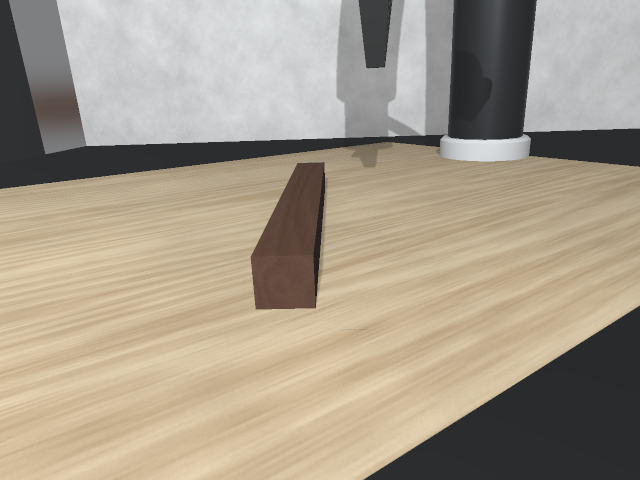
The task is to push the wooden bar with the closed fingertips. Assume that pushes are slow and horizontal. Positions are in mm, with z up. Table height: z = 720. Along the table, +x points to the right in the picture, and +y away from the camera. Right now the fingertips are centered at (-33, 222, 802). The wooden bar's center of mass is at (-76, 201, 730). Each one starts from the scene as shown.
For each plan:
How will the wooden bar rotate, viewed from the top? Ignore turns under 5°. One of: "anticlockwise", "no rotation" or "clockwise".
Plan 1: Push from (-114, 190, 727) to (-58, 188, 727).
anticlockwise
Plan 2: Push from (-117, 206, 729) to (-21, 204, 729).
clockwise
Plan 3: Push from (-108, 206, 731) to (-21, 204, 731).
clockwise
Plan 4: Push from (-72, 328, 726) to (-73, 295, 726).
no rotation
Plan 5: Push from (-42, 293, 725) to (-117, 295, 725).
anticlockwise
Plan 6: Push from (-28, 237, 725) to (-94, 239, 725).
anticlockwise
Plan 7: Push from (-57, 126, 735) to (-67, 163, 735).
no rotation
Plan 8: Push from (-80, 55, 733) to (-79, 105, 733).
no rotation
